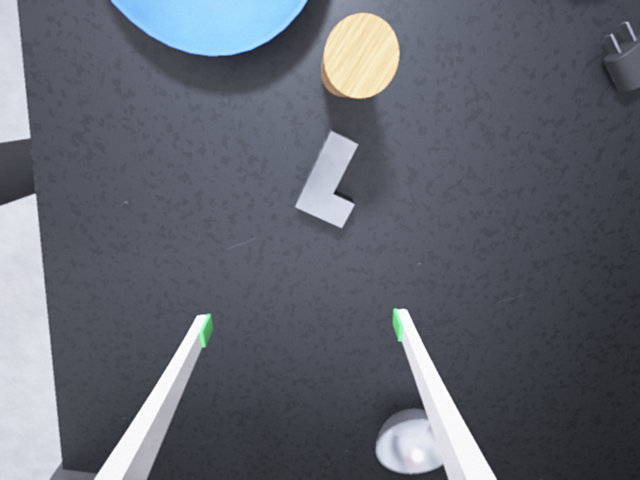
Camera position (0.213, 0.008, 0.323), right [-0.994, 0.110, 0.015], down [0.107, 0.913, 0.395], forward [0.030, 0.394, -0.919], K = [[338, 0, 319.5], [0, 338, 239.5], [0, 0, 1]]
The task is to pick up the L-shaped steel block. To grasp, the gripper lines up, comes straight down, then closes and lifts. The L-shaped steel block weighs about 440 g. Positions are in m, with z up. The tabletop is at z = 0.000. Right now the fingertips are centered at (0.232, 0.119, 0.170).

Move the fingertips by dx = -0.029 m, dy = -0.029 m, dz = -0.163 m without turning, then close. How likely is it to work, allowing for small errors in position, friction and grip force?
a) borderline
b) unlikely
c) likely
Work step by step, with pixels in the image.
Open fingertips: (282, 187) and (386, 184)
Their height above the table: 0.007 m
Way in: clear.
The fingers overlap it by 0.016 m from their tips.
Width at the pads: 0.032 m
Once gripped, the pads press on it about 15° from head-on.
Weight: about 440 g
Center of mass: (327, 182), 0.008 m horizontally from the middle of where it's gripped
The pads can hold that.
Answer: c
